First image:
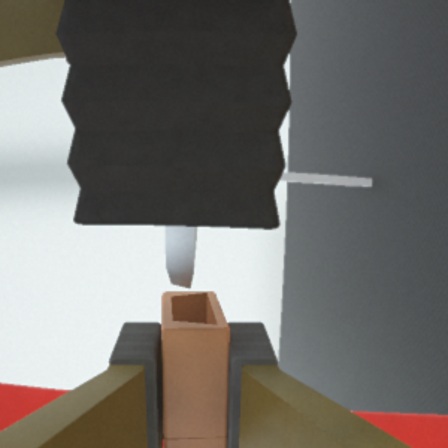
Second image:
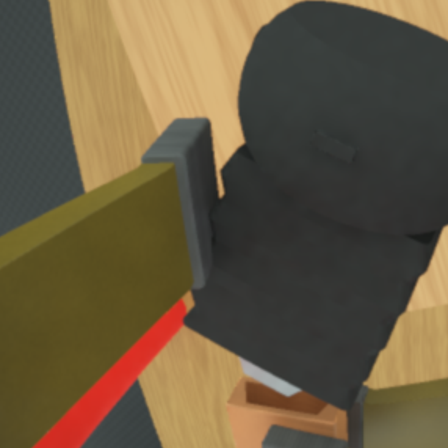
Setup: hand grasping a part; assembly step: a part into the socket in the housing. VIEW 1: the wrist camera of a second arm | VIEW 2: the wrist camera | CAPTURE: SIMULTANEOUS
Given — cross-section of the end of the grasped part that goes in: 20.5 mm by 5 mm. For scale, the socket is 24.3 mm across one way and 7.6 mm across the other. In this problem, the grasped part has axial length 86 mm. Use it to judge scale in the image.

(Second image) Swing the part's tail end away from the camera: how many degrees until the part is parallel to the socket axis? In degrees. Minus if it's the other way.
9

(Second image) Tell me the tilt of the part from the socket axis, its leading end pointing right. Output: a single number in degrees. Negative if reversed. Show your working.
Leading end at [269, 380]
50 mm back along its center line: [334, 215]
If it were straight, that would be at [244, 191]
The difference has a component of 85.7 px right
At about 5.13 px/mm, that's 85.7 / 5.13 = 16.7 mm
Its tail end leans asin(16.7 / 50) = 20° that way, so its leading end points left
So: -20

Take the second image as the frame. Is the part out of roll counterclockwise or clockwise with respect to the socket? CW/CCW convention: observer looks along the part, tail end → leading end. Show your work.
Across its leading end, its midline runs from [242, 365] to [295, 394]
Matched to the socket, that would run from [241, 367] to [296, 392]
So it's rolled about 5° clockwise
So: clockwise

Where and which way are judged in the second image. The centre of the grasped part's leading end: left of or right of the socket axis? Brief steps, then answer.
Leading end at [269, 380], socket at [285, 398]
Gap along the axis ≈ 7.2 mm
Pushed straight in, it lands at [272, 400]
Its miss has a component of 13.5 px left
Scale that way ≈ 4.03 px/mm
Offset = 13.5 / 4.03 = 3.3 mm
So: left
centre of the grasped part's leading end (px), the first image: [182, 267]
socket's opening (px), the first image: [191, 307]
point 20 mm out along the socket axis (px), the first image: [191, 201]
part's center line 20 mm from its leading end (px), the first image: [183, 169]
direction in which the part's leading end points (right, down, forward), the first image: [-0.01, 0.75, 0.67]
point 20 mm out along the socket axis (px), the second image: [277, 337]
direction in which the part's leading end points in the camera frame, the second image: [-0.33, 0.84, 0.43]
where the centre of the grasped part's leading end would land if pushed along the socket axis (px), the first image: [183, 303]

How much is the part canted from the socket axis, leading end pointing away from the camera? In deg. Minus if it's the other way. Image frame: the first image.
22

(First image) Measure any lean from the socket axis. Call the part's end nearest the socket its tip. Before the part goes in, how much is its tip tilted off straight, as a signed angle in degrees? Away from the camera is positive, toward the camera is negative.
+22°
